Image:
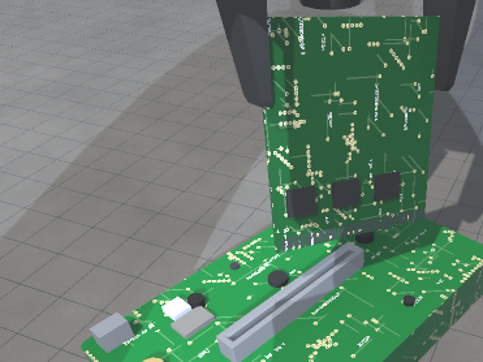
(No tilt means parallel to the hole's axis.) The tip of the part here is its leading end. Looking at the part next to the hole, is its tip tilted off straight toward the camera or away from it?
Its tip is tilted off toward the camera.
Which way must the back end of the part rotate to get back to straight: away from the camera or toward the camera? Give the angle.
Toward the camera, 15°
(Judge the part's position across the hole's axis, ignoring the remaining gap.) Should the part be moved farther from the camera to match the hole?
No
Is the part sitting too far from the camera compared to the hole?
Yes
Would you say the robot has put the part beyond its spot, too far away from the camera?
Yes
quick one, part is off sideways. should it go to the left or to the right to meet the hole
to the left
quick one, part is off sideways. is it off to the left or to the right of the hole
to the right
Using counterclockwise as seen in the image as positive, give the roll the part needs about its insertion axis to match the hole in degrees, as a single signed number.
19
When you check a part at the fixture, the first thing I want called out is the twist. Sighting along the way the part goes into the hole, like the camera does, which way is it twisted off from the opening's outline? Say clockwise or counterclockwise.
clockwise
